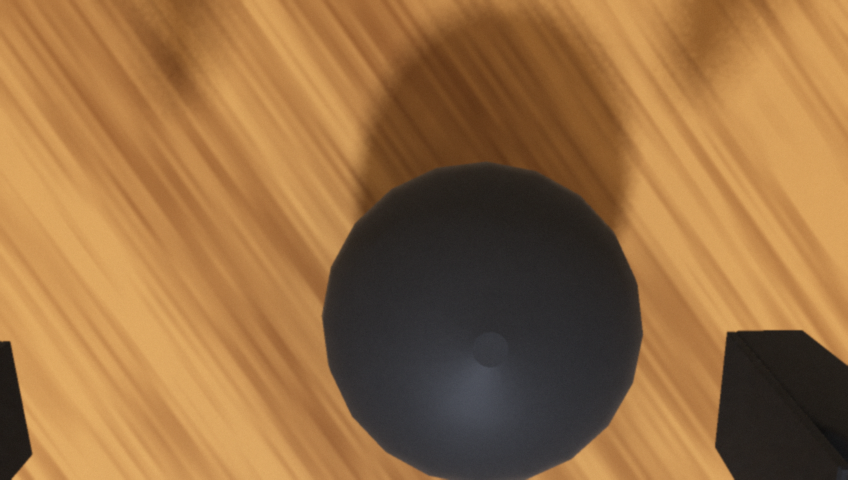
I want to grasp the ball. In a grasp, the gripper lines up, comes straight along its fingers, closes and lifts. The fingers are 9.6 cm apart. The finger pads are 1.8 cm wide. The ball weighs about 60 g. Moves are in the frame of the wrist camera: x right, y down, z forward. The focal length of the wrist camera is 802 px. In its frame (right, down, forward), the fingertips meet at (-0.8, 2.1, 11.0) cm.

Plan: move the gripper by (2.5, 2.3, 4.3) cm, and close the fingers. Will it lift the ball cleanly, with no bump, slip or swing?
No

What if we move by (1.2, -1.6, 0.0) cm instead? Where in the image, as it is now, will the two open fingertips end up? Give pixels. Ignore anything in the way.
(111, 282) and (810, 271)

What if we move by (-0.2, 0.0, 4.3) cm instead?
(123, 354) and (627, 348)

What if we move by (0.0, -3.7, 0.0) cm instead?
(22, 134) and (719, 122)

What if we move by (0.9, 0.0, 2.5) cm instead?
(147, 369) and (716, 362)

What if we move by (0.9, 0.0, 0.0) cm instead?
(89, 398) and (787, 390)
